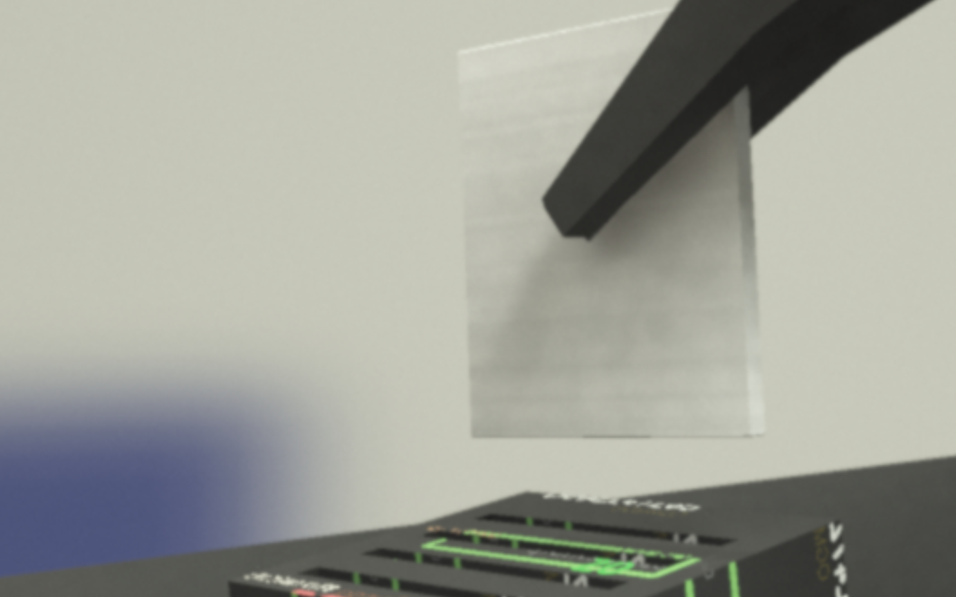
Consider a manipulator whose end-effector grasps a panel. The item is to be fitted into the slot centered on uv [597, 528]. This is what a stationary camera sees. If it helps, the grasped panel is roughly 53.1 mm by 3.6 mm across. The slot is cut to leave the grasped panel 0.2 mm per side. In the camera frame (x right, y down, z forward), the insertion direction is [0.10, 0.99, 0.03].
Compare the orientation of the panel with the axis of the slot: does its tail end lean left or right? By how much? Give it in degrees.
right, 3°
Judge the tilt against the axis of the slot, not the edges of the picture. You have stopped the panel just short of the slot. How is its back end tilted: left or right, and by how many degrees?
Right, 3°
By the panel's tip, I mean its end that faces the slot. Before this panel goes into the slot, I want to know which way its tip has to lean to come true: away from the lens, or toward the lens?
Away from the lens
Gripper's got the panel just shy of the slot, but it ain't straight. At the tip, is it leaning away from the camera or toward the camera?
Toward
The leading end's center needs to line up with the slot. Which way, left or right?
left
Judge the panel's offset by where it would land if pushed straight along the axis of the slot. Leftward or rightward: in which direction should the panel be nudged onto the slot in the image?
Leftward
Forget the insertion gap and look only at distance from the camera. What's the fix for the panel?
Move it away from the camera.
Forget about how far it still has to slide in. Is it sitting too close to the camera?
Yes
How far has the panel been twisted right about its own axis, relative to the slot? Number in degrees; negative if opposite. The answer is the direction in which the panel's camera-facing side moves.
+5
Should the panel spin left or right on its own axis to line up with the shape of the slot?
left
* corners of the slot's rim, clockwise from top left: (473, 519), (491, 513), (738, 539), (721, 546)
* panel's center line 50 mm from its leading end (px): (595, 103)
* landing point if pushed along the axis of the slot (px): (619, 539)
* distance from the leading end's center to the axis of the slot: 9.5 mm
